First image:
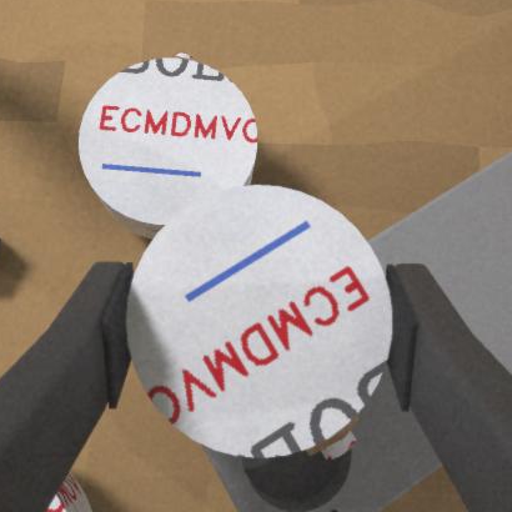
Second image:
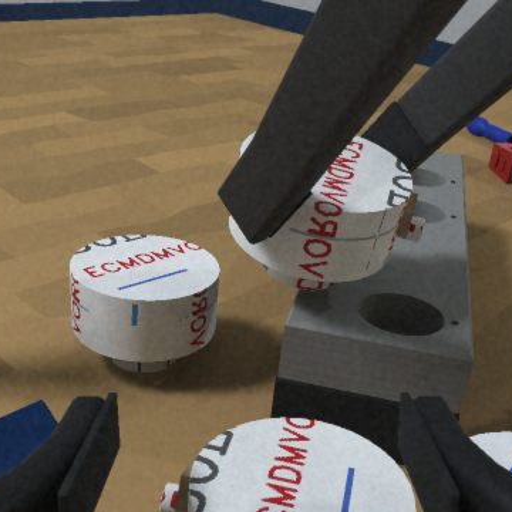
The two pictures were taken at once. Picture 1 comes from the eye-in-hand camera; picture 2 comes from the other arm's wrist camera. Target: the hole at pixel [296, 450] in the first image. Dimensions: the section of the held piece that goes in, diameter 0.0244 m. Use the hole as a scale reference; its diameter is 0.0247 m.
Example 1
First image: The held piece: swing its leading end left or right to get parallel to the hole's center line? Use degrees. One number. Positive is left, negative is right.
+4

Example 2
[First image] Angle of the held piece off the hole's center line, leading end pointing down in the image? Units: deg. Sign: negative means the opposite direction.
-10

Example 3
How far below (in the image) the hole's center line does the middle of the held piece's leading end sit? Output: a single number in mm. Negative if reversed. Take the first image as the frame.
-31.2

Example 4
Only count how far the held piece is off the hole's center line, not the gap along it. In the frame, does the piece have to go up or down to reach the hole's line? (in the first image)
It has to go down in the frame.

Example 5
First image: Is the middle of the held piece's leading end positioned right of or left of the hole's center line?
Left

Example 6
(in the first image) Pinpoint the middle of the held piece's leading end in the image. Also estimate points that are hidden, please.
(259, 304)

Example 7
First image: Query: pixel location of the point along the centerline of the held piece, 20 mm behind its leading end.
(259, 311)

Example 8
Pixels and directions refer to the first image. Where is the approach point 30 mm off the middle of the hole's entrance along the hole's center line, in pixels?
(317, 469)

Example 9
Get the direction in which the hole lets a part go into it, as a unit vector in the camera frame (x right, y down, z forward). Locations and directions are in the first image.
[-0.06, 0.31, 0.95]

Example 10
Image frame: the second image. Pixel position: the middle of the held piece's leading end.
(301, 266)

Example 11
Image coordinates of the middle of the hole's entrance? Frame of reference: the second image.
(401, 313)

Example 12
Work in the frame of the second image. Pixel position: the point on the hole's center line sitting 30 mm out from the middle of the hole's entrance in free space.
(423, 214)

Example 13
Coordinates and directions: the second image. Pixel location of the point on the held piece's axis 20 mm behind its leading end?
(316, 208)

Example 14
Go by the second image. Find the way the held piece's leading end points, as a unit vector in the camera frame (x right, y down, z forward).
[-0.17, 0.74, 0.65]

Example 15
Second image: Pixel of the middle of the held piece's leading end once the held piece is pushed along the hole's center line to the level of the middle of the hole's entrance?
(299, 280)

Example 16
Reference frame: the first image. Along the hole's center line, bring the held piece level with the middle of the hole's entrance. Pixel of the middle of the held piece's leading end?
(257, 306)
